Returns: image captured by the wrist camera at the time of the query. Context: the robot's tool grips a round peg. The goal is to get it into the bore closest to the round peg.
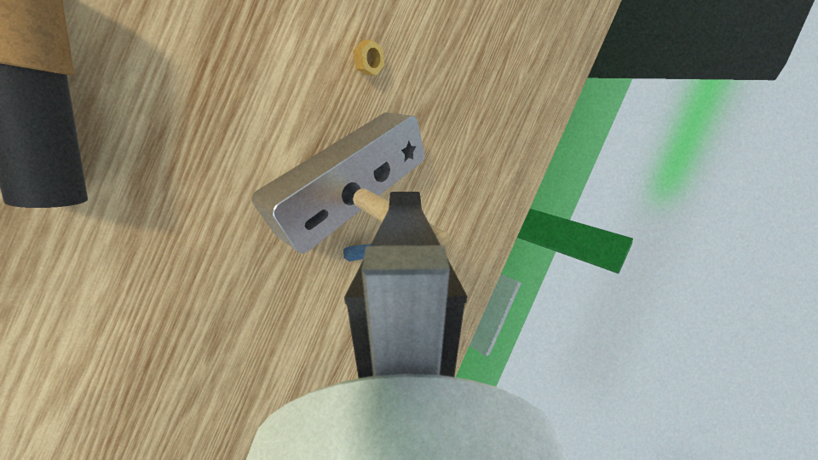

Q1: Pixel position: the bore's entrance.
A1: [351, 193]

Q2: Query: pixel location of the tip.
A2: [360, 197]

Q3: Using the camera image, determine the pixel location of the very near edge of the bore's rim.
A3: [342, 190]

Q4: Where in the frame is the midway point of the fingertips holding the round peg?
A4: [405, 218]

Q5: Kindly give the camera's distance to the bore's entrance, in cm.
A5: 17.9 cm

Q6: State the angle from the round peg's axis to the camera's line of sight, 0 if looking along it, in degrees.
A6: 34°

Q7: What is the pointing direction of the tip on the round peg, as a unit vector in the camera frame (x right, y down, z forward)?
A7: [-0.61, -0.37, 0.70]

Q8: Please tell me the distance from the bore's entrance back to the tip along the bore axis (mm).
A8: 3.7 mm

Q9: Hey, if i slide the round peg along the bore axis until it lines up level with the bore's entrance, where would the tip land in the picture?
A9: [356, 195]

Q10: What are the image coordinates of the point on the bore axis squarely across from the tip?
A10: [355, 195]

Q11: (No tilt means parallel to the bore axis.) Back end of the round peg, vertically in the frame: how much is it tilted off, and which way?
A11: 5°, down

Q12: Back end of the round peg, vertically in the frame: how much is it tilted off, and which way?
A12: 5°, down

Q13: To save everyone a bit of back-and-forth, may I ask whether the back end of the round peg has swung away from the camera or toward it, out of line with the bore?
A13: Toward

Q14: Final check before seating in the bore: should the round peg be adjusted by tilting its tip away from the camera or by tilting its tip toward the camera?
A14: It should be adjusted by tilting its tip 8° toward the camera.

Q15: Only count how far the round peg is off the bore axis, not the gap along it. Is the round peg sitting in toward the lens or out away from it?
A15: out
